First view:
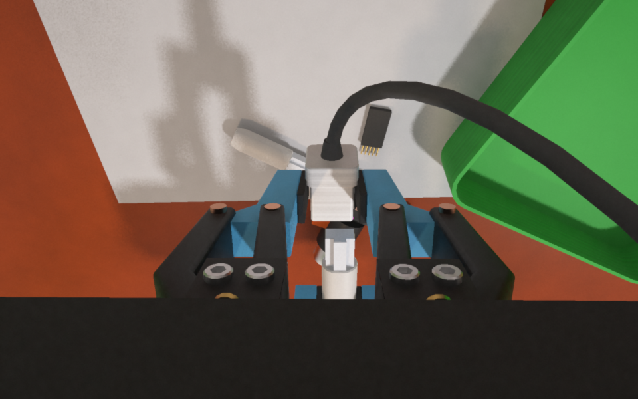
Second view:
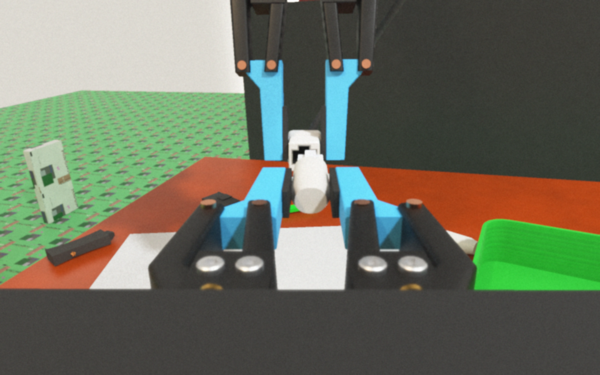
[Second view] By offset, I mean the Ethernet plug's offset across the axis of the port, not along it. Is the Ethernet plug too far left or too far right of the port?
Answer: right
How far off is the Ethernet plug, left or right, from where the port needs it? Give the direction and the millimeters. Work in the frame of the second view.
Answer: 3 mm right
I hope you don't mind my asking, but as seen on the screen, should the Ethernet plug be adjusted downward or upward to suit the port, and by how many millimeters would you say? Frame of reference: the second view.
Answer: Downward, 1 mm
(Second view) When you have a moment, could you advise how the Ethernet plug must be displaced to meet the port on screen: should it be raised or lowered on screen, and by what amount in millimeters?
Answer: Lowered, 1 mm
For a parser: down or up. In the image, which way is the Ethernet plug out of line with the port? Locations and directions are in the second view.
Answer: up
